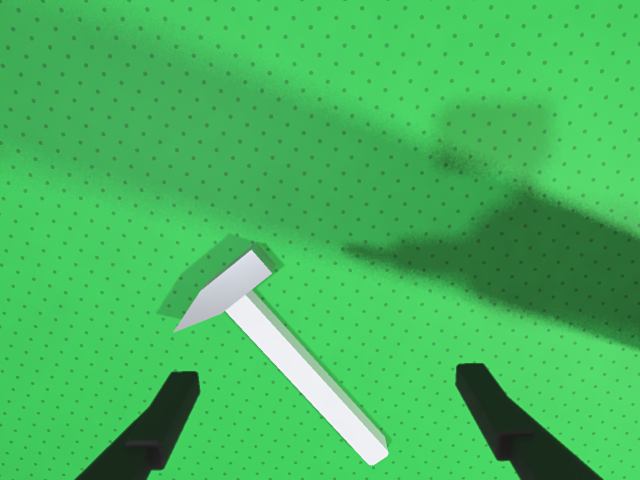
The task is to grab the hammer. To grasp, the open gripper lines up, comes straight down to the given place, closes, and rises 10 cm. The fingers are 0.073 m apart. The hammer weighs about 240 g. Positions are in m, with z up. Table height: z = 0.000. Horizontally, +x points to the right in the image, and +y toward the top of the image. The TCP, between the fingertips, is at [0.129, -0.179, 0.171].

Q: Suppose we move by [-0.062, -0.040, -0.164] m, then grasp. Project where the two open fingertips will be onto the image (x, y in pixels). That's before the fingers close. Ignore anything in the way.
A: [183, 297] and [286, 294]

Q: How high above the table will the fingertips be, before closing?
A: 0.007 m

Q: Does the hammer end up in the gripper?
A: Yes.

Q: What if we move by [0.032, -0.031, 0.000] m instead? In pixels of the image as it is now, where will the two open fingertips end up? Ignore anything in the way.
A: [311, 473] and [551, 466]

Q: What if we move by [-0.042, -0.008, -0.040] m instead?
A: [122, 341] and [311, 336]

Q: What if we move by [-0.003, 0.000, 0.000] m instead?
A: [189, 382] and [444, 374]

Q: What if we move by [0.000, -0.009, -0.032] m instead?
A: [226, 353] and [425, 347]

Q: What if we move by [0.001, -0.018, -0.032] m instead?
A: [230, 374] and [426, 368]

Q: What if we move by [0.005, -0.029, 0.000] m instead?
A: [224, 466] and [465, 459]

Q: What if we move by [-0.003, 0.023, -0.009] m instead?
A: [193, 295] and [441, 287]

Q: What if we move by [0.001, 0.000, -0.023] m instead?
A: [223, 342] and [436, 336]
